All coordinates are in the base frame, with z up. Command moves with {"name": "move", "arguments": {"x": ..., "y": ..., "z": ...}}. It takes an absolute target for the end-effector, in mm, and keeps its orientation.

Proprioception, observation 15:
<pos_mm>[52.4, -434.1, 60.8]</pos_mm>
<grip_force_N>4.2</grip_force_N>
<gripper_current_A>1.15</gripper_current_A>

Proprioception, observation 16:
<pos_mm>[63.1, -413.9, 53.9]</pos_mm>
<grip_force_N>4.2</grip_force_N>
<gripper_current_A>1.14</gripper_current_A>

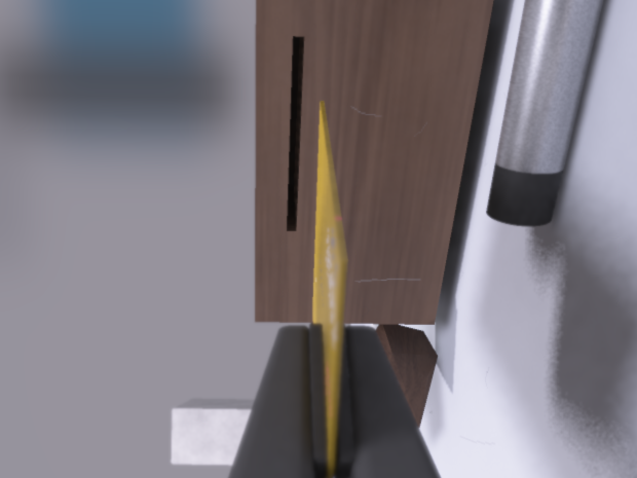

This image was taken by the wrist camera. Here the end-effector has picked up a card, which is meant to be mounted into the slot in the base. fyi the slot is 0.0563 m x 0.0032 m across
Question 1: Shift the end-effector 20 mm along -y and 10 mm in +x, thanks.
{"name": "move", "arguments": {"x": 73.1, "y": -433.9, "z": 53.9}}
